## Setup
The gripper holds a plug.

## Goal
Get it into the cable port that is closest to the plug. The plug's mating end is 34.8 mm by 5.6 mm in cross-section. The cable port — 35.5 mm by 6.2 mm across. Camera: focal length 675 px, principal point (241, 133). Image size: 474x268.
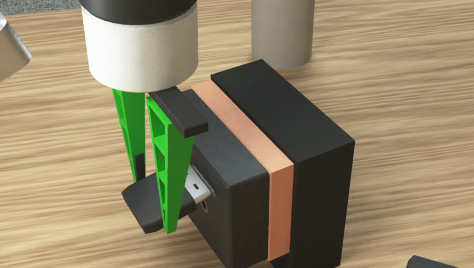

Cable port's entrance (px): (202, 179)
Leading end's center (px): (199, 178)
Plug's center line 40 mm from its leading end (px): (142, 208)
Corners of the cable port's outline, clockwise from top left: (190, 160), (215, 192), (215, 199), (190, 167)
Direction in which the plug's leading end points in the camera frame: [0.86, -0.44, 0.28]
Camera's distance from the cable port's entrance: 43.0 cm
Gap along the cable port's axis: 2 mm
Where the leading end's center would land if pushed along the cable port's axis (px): (202, 177)
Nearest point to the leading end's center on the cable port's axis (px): (199, 180)
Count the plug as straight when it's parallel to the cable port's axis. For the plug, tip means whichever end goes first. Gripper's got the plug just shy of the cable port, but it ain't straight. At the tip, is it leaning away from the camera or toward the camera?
Toward
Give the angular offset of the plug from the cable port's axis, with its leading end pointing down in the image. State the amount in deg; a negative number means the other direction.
-7
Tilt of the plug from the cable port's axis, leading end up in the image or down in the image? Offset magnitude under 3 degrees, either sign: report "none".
Up
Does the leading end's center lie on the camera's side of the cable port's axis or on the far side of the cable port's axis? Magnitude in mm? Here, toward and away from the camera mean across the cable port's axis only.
Camera's side, 1 mm
